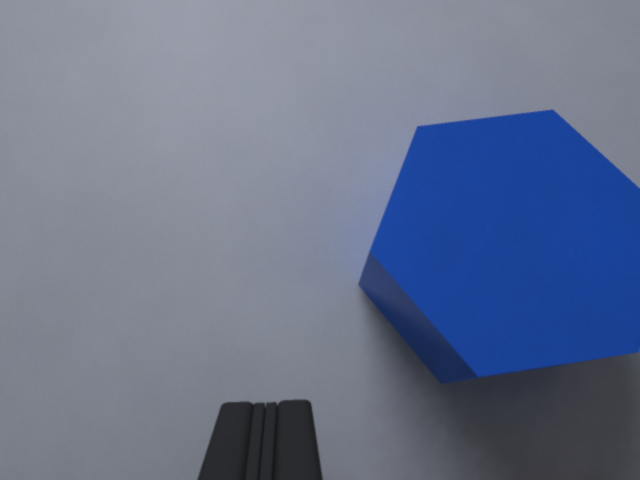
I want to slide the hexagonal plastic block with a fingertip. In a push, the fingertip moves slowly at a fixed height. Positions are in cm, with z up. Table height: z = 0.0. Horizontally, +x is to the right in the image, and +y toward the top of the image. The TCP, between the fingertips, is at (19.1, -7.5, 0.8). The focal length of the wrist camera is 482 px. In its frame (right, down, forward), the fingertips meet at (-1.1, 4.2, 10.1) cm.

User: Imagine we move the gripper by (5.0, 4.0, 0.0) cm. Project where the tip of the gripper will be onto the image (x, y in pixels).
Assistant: (485, 257)

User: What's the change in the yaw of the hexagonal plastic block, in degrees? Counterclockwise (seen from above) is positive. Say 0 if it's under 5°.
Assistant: 0

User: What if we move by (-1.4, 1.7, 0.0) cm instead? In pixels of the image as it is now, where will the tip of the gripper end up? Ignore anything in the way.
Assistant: (210, 356)

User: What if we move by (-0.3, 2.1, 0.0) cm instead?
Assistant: (257, 336)

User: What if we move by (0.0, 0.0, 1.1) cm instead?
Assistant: (263, 442)
